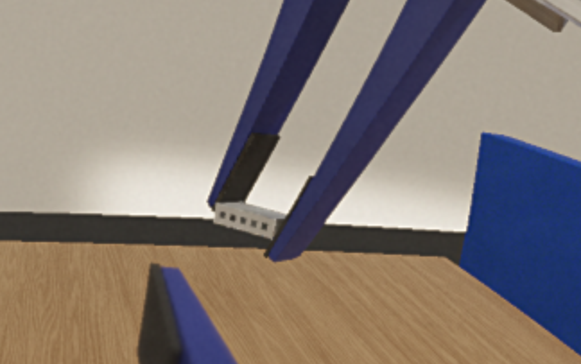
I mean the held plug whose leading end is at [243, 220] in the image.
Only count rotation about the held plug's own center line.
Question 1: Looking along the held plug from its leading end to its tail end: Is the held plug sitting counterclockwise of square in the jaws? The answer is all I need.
yes

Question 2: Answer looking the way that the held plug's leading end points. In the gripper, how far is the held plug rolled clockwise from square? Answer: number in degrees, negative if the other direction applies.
+23

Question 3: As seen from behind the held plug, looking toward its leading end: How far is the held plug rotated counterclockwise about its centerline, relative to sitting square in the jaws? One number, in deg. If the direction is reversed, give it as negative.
-23
